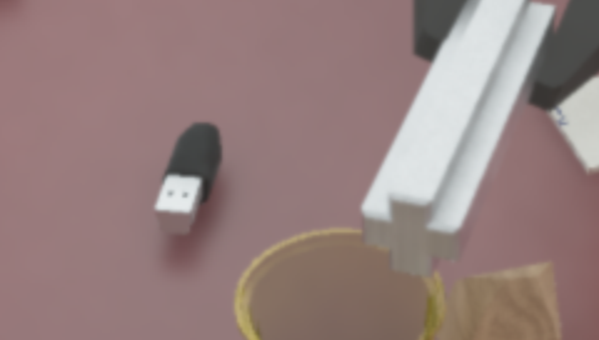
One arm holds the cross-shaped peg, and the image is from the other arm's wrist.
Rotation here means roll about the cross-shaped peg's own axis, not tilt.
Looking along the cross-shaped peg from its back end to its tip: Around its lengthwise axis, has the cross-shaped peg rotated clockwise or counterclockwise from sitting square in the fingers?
clockwise
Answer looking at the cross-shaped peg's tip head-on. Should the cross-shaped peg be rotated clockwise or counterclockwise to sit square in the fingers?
clockwise
